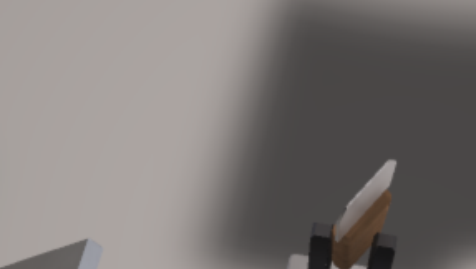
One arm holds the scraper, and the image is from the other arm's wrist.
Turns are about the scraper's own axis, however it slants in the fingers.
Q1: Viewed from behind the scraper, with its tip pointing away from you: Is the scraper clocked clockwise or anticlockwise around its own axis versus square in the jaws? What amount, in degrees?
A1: 31.9 degrees anticlockwise
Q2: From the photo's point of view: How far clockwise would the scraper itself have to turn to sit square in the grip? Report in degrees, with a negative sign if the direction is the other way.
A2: -31.9
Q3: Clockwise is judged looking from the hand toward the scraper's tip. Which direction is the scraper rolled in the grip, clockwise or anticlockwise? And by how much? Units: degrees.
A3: 31.9 degrees anticlockwise
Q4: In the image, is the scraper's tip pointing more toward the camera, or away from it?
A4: toward
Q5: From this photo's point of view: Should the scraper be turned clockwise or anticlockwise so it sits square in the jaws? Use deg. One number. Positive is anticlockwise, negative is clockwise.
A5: 31.9
